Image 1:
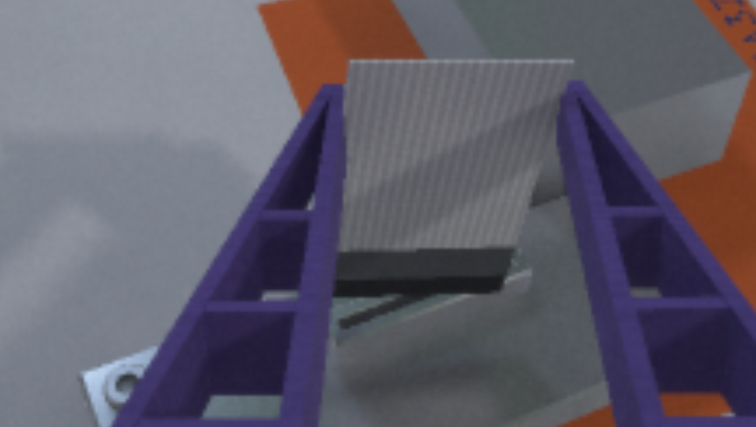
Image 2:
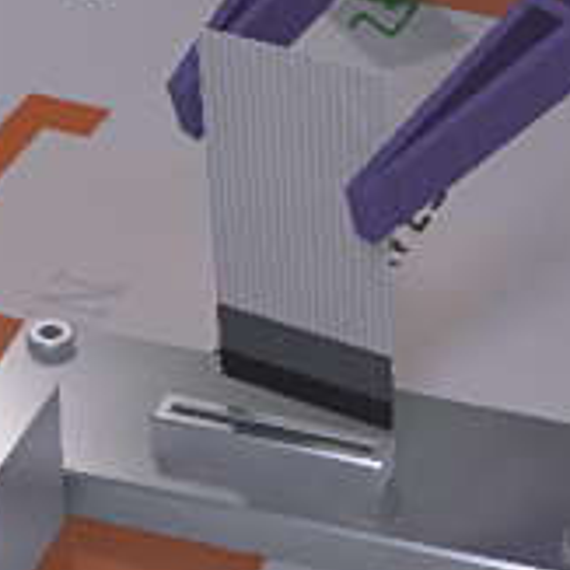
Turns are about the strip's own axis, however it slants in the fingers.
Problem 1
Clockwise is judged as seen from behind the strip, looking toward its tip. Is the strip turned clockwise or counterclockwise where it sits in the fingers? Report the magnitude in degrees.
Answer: 7.8° counterclockwise
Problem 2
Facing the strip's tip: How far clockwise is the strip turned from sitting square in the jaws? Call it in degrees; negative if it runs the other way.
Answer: 7.8
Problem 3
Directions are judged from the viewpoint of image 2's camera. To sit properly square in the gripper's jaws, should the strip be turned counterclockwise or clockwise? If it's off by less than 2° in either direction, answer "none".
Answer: clockwise
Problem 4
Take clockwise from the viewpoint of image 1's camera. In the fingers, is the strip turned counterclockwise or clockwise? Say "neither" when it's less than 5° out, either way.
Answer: counterclockwise
